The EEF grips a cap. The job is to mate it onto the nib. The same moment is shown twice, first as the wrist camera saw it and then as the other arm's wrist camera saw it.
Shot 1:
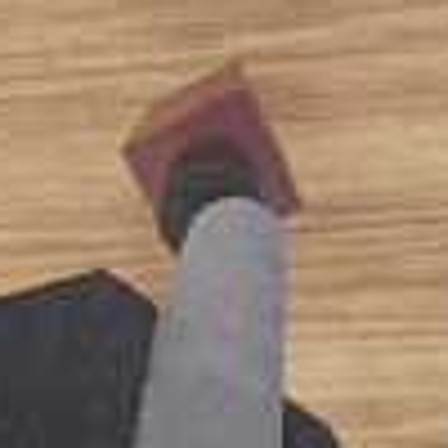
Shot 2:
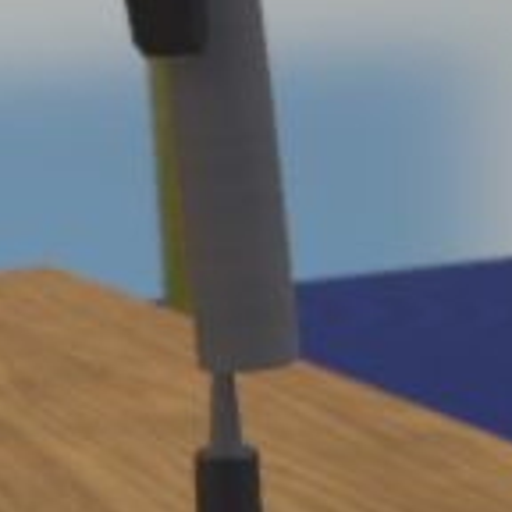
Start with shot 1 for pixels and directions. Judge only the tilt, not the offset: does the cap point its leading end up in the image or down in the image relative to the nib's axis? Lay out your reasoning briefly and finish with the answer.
Leading end at (237,246)
30 mm back along its center line: (217,340)
If it were straight, that would be at (241,331)
The difference has a component of 10.1 px down in the image
At about 11.57 px/mm, that's 10.1 / 11.57 = 0.9 mm
Its back end leans asin(0.9 / 30) = 2° that way, so its leading end points up in the image
Final answer: Up

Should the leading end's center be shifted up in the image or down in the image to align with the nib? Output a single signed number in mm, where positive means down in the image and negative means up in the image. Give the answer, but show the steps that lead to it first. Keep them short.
Leading end at (237,246), nib at (207,261)
Gap along the axis ≈ 1.0 mm
Pushed straight on, it lands at (237,244)
Its miss has a component of 16.6 px up in the image
Scale that way ≈ 8.77 px/mm
Offset = 16.6 / 8.77 = 1.9 mm
Final answer: 1.9

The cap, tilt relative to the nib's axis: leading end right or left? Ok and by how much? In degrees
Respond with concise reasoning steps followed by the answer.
Leading end at (237,246)
30 mm back along its center line: (217,340)
If it were straight, that would be at (241,331)
The difference has a component of 23.3 px left
At about 12.15 px/mm, that's 23.3 / 12.15 = 1.9 mm
Its back end leans asin(1.9 / 30) = 4° that way, so its leading end points right
Final answer: Right, 4°

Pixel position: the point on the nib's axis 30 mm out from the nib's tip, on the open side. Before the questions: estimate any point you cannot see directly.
(201,349)

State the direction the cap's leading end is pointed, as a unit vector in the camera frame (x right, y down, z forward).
[0.07, -0.28, 0.96]

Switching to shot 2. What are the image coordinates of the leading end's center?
(249,363)

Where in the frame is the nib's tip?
(222,368)

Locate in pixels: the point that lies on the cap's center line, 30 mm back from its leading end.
(218,84)

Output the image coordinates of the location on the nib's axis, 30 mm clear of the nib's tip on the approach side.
(205,93)

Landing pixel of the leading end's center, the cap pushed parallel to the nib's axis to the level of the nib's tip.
(249,372)

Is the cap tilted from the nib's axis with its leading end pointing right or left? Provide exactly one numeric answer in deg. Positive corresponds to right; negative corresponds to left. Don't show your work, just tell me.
3

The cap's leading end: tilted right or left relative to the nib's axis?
Right
